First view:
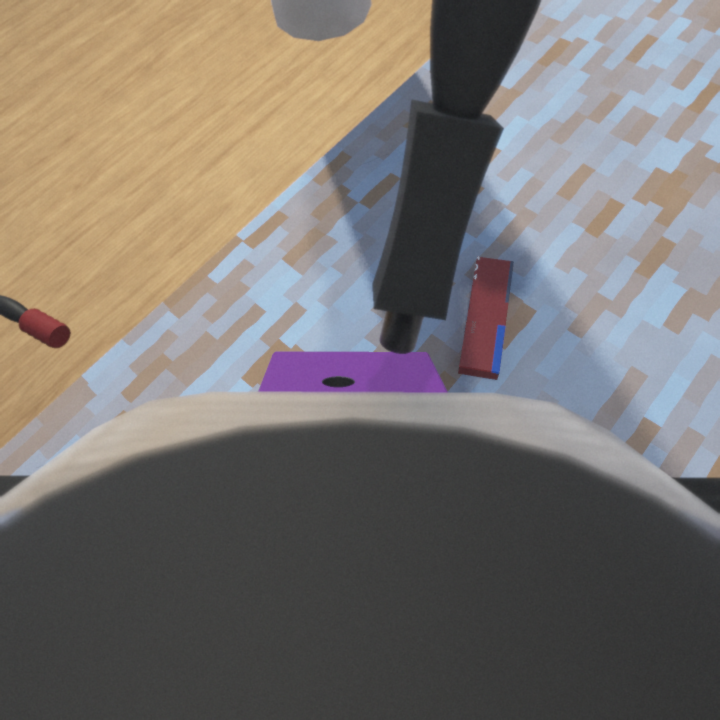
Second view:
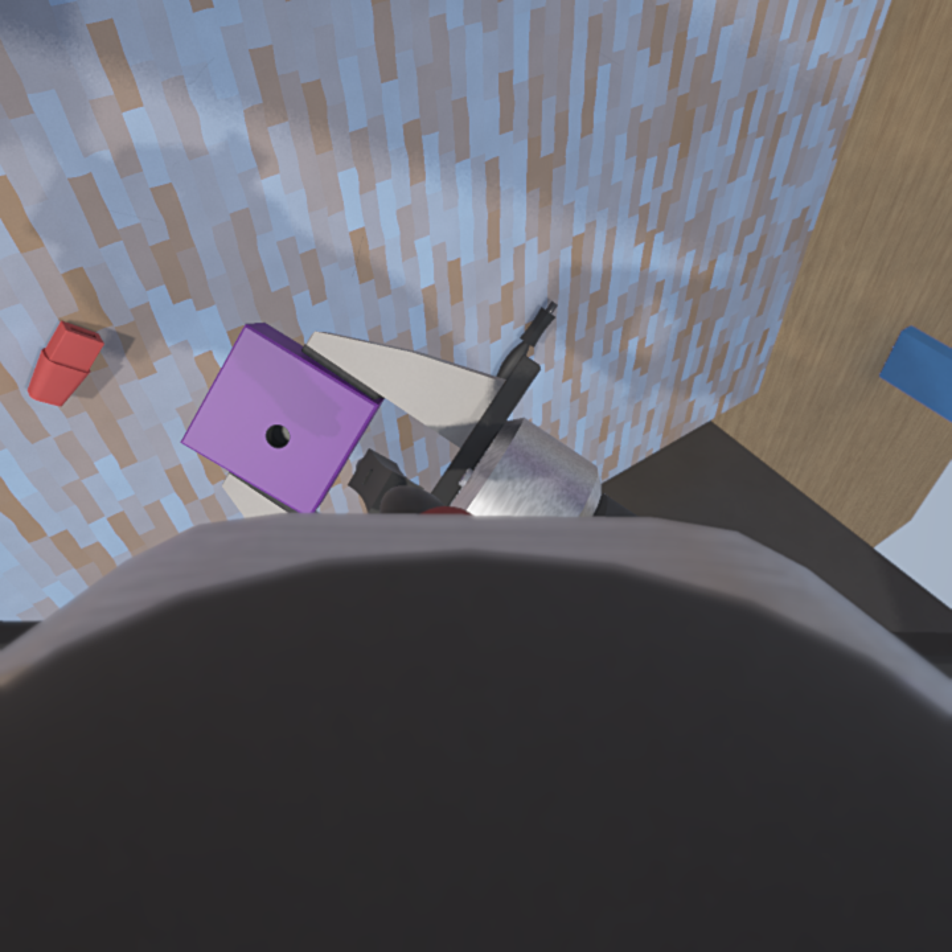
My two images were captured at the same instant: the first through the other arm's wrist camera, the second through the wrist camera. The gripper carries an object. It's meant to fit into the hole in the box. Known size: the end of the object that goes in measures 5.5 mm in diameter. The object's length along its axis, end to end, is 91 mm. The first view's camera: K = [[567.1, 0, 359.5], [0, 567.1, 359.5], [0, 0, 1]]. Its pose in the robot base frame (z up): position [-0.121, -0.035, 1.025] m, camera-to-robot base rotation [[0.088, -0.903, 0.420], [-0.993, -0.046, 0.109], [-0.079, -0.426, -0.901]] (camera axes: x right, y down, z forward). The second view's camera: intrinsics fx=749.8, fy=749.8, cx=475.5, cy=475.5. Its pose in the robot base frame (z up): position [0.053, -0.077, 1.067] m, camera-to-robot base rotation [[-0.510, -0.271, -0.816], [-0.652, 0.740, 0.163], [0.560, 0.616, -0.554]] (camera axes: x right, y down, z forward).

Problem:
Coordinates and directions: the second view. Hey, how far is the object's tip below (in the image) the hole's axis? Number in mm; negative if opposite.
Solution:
5.3

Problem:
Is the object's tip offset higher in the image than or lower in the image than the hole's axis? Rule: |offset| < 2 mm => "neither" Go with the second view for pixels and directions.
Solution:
lower

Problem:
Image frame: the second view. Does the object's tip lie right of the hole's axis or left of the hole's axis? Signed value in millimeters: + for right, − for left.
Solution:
25.0

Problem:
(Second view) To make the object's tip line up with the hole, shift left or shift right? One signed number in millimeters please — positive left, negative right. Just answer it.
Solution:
25.0

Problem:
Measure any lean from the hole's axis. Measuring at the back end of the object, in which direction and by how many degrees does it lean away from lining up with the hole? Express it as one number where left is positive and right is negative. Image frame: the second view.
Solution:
-19°

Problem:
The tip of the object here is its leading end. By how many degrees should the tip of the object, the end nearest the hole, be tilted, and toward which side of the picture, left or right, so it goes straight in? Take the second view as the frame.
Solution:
19° to the right
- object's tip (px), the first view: (397, 344)
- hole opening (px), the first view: (338, 381)
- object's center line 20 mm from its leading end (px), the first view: (429, 215)
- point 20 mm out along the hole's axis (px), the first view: (338, 280)
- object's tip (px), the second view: (366, 467)
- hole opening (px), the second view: (277, 436)
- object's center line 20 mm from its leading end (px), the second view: (383, 486)
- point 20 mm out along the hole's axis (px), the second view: (256, 450)
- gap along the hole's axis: 14.6 mm
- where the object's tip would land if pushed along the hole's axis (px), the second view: (373, 456)
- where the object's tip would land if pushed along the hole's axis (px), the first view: (394, 433)

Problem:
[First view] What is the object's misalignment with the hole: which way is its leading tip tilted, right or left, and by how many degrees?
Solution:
Left, 10 degrees

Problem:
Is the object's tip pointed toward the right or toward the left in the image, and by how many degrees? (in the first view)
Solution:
Toward the left, 10°

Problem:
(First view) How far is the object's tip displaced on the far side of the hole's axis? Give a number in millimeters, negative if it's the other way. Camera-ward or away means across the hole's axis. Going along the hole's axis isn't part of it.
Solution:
-23.6

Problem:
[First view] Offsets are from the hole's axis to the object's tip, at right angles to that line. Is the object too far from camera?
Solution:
No

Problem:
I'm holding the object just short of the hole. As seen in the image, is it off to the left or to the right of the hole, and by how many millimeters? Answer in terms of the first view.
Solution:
To the right, 9.9 mm

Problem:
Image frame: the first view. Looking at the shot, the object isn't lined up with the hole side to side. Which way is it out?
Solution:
Right
